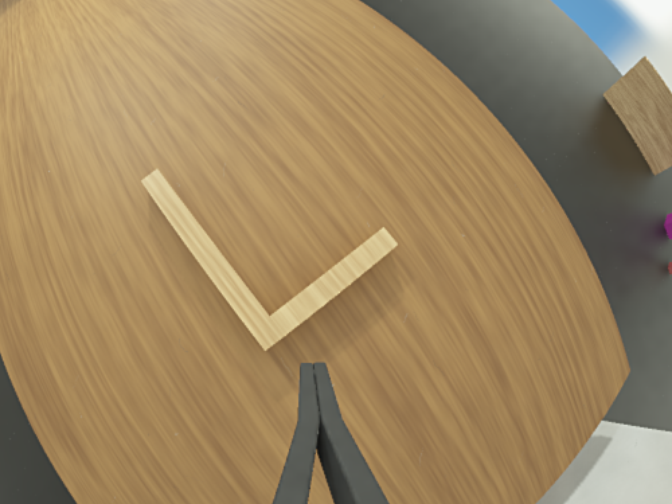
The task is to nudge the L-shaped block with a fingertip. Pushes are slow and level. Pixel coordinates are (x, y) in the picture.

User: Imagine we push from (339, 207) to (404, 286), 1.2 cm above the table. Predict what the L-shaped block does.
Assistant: It slides, and turns clockwise by about 25° (seen from above).

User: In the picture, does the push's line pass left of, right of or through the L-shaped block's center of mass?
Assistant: Right of it

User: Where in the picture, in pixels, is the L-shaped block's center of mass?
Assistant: (255, 263)
